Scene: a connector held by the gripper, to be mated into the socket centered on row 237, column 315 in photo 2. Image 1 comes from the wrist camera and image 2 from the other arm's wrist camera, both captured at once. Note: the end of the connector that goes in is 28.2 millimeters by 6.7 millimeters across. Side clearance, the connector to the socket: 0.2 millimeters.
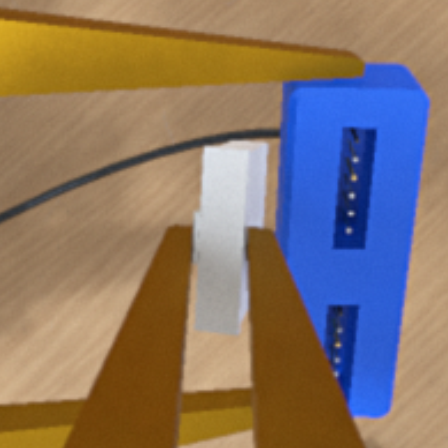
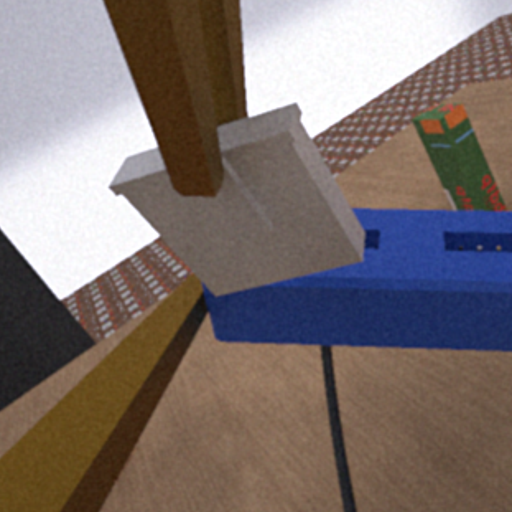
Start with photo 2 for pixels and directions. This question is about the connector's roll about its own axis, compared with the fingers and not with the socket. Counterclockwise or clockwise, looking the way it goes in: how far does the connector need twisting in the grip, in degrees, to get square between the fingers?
counterclockwise, 2 degrees

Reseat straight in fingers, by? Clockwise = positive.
-2°

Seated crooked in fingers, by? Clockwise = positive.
+2°

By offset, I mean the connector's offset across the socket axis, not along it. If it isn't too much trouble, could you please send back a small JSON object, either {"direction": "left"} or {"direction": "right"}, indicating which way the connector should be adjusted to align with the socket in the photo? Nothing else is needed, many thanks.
{"direction": "right"}

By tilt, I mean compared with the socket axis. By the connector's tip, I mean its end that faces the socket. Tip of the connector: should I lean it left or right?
Left.

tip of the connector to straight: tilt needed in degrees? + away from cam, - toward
-6°

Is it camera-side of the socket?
Yes.

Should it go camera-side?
No.

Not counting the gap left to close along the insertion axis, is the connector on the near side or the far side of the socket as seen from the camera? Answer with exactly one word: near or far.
near
